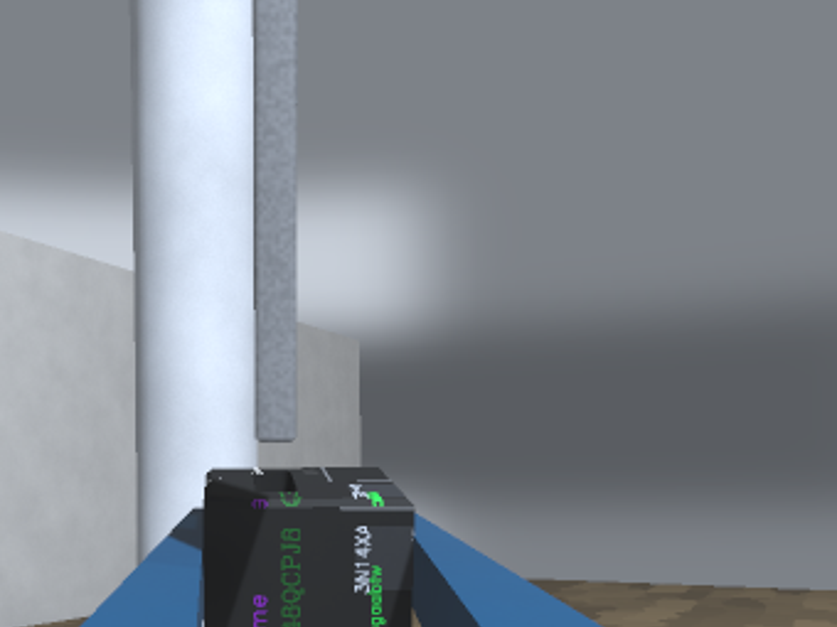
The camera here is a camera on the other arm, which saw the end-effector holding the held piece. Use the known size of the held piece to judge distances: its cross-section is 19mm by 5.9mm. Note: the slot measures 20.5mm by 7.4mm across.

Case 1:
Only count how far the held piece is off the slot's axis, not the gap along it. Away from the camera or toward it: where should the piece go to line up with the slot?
Away from it
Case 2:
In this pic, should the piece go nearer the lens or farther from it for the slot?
Farther
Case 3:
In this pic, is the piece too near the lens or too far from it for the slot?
Too near
